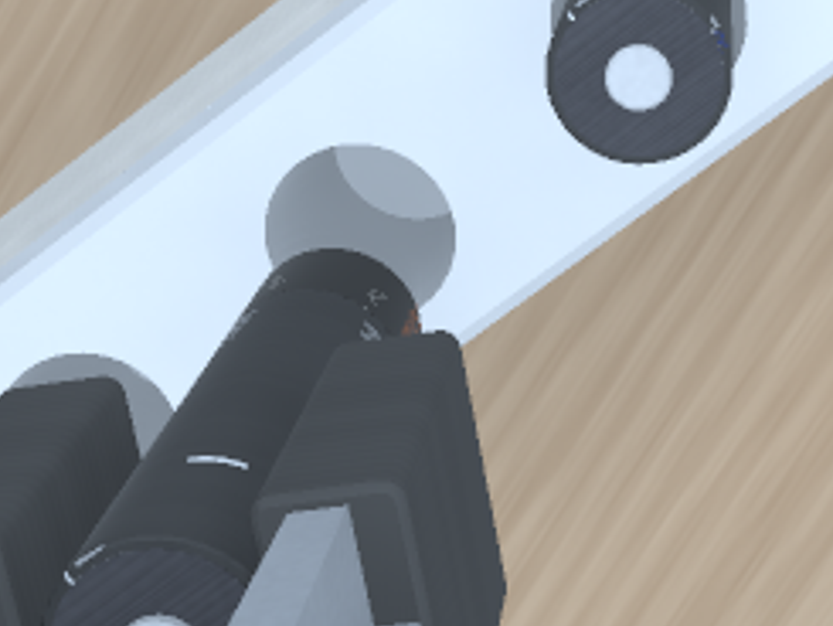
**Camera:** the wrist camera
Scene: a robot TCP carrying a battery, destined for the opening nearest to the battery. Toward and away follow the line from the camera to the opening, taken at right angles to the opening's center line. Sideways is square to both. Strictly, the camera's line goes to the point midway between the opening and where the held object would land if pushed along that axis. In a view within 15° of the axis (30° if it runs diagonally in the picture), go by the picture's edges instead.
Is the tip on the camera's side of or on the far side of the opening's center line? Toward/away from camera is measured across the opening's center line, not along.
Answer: far side
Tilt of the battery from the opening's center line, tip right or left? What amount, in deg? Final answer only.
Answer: 0 degrees
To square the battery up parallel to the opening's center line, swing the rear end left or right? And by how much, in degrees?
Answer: 0 degrees
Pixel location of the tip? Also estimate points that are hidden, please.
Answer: (336, 326)
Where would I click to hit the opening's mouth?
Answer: (360, 235)
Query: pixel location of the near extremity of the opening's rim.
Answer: (404, 156)
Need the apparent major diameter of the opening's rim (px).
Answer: 193 px
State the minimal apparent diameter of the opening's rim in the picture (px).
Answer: 178 px
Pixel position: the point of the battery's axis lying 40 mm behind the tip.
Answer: (209, 564)
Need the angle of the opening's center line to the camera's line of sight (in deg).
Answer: 22 degrees
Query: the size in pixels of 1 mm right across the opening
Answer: 11.4
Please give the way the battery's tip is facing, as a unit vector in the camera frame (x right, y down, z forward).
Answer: [0.00, -0.25, 0.97]
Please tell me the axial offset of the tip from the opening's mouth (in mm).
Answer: 10.2 mm
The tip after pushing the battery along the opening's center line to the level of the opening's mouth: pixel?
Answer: (359, 284)
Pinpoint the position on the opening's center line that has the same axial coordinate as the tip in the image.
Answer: (337, 275)
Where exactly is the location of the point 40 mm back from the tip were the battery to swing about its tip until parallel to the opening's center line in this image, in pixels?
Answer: (209, 564)
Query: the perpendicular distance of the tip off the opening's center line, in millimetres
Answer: 4.6 mm
